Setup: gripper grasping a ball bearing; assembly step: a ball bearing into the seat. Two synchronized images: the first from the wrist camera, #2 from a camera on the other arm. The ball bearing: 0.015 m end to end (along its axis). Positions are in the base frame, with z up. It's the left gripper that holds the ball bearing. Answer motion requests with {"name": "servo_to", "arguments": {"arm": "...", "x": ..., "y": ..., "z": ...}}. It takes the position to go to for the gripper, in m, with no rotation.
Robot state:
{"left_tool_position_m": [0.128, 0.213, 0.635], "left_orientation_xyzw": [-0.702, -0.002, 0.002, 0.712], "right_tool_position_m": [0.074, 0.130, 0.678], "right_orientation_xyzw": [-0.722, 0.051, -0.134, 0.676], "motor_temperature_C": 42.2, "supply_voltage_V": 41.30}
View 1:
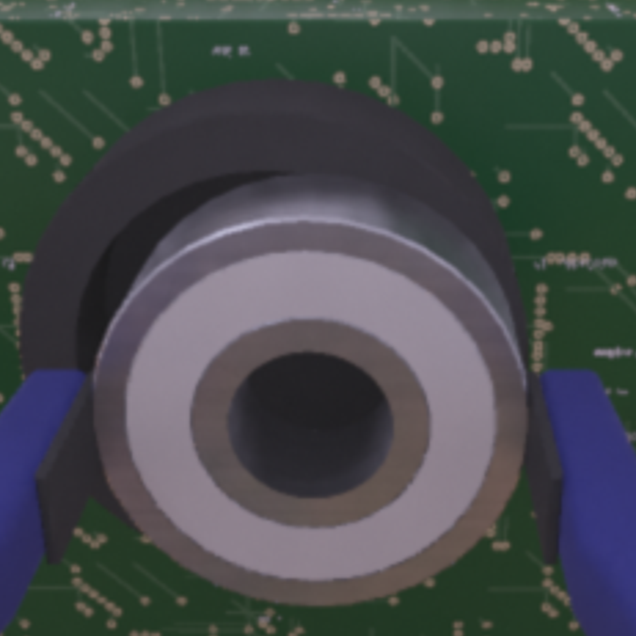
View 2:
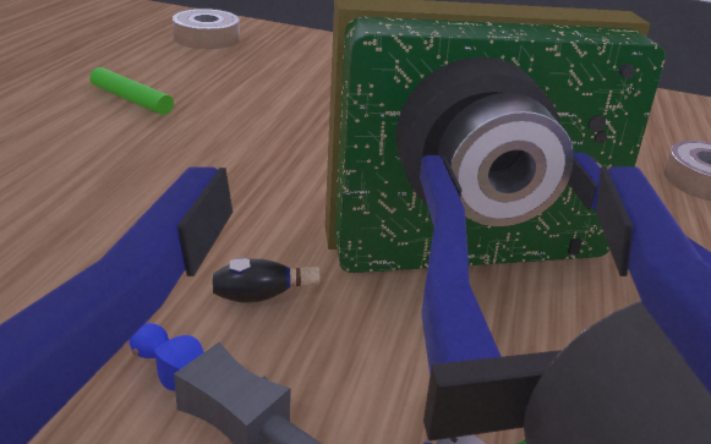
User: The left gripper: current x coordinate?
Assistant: 0.128 m
